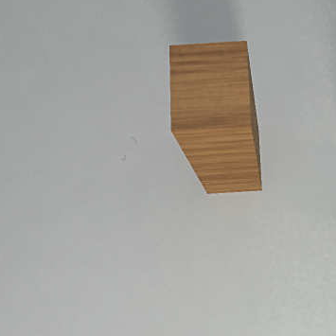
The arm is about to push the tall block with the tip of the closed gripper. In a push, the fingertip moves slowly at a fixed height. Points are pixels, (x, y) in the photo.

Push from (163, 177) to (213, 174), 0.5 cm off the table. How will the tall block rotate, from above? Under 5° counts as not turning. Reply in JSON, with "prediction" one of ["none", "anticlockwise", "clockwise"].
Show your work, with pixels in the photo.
In the photo, it goes mostly right.
The center of mass is at (223, 130). Projected to the push's height, it's at (232, 159).
The push's line passes below the center of mass.
Pushing right, below the center of mass, turns it counterclockwise.
Answer: {"prediction": "anticlockwise"}
